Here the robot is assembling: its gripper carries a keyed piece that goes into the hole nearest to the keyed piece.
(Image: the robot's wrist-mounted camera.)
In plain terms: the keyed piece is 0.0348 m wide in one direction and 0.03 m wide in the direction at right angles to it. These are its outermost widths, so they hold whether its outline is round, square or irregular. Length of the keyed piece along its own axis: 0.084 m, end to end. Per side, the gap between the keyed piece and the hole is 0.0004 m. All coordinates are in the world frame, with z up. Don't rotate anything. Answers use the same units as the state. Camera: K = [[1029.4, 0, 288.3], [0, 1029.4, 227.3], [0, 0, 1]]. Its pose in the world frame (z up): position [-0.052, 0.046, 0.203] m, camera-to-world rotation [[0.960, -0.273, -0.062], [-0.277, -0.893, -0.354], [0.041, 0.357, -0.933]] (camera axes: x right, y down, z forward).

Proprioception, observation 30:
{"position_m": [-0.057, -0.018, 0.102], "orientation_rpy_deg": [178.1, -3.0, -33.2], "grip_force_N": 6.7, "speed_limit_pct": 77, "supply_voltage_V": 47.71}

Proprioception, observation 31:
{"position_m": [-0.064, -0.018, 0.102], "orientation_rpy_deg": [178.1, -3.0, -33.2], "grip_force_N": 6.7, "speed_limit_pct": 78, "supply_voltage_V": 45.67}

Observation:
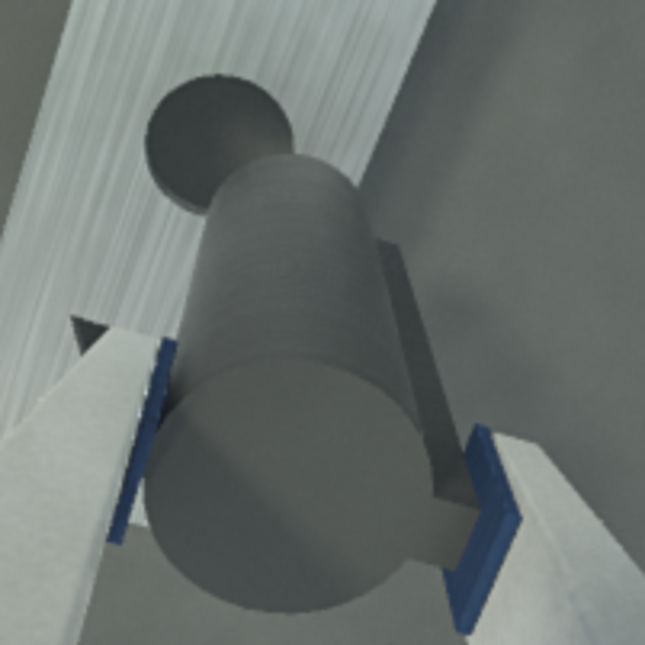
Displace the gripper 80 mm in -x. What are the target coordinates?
[-0.144, -0.018, 0.102]
